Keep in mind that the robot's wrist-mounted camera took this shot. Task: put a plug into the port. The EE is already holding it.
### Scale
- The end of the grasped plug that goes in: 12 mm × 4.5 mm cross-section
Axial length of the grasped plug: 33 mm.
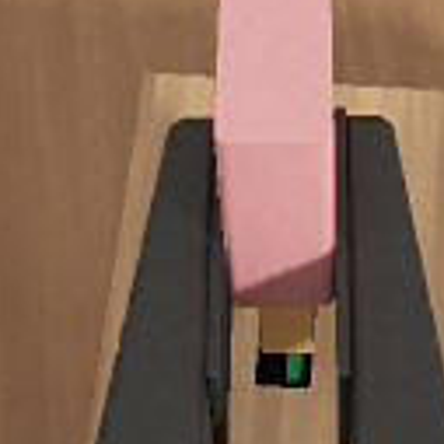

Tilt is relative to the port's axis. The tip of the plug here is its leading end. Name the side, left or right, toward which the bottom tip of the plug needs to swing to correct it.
left
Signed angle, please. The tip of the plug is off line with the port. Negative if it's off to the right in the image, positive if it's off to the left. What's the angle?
-2°
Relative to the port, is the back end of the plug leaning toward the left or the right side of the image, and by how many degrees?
Toward the left side, 2 degrees
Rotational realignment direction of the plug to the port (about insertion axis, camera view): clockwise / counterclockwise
clockwise
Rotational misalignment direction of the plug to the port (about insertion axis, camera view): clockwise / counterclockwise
counterclockwise
